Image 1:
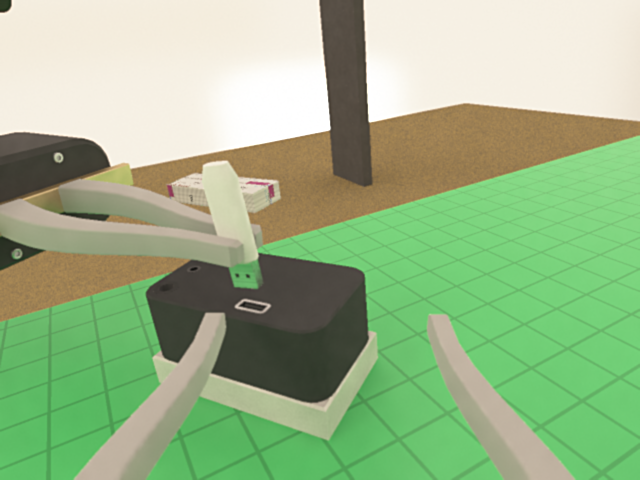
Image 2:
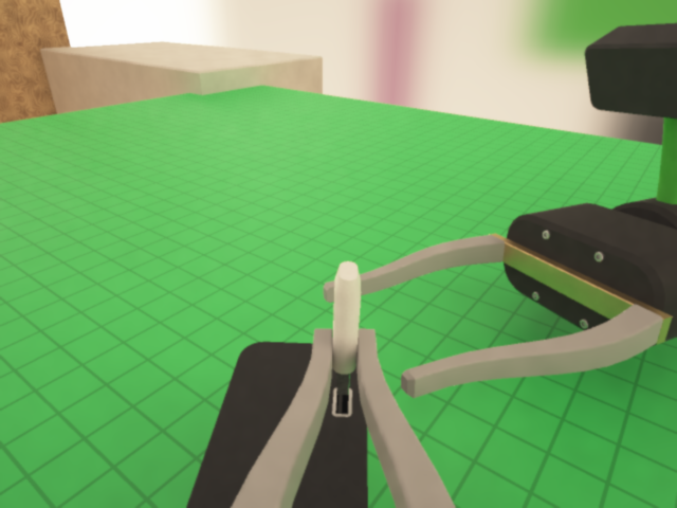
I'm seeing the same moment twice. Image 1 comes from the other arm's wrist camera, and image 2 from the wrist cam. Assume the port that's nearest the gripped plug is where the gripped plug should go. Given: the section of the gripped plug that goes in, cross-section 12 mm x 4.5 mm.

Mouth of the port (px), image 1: (252, 306)
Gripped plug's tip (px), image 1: (249, 285)
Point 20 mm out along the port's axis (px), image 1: (245, 263)
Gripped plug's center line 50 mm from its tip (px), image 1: (216, 167)
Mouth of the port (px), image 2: (342, 401)
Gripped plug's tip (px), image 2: (342, 382)
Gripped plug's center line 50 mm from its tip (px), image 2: (348, 274)
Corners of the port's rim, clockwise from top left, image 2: (336, 389), (349, 390), (348, 414), (335, 413)
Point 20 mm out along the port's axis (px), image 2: (343, 361)
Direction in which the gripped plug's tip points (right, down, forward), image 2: [-0.03, 0.83, 0.56]
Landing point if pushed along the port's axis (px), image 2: (342, 401)
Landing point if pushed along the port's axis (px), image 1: (252, 306)
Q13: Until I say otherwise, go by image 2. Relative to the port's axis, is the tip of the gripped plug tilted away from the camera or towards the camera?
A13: Away
